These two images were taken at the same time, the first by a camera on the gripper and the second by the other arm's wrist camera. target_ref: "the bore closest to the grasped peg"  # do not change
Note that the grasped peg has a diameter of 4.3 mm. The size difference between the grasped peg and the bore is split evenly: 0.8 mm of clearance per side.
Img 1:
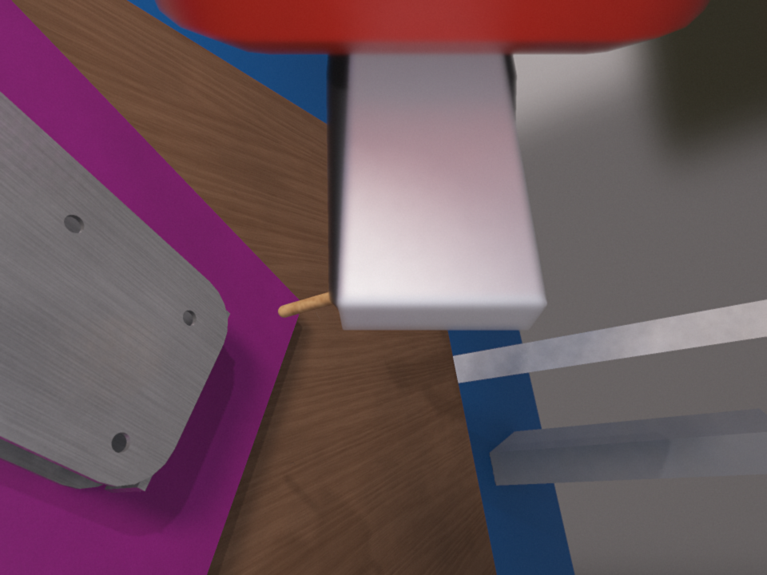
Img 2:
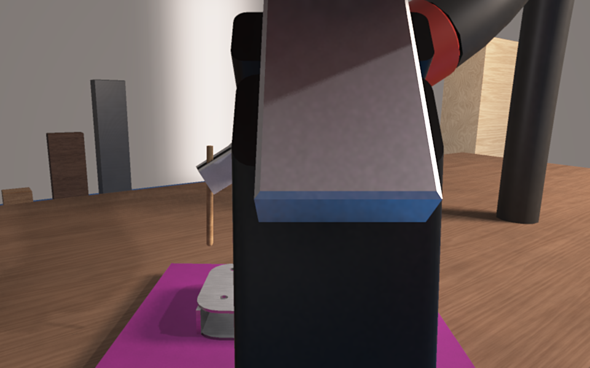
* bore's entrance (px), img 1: [189, 317]
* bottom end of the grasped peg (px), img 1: [279, 312]
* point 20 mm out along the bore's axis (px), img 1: [227, 306]
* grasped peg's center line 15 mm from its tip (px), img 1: [313, 303]
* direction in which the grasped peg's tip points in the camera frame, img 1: [-0.84, 0.24, 0.48]
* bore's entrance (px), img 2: [223, 297]
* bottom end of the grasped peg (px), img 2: [209, 246]
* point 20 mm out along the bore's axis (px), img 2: [223, 270]
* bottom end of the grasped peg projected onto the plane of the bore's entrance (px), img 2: [210, 296]
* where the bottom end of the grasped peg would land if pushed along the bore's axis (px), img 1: [206, 333]
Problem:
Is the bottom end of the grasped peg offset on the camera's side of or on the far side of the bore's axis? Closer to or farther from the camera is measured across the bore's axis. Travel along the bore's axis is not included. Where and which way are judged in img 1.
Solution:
far side
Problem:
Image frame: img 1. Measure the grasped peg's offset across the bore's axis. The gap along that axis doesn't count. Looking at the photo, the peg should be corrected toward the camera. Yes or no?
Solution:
Yes
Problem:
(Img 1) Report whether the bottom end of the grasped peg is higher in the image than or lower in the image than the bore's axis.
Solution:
lower
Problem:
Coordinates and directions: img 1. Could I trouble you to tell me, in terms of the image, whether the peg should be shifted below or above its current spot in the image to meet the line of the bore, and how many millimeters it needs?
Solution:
Above, 7 mm
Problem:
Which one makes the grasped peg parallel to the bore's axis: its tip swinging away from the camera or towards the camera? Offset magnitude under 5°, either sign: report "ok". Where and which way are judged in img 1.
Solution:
ok
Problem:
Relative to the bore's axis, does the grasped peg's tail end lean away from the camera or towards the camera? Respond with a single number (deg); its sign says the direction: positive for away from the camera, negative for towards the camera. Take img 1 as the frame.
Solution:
-2
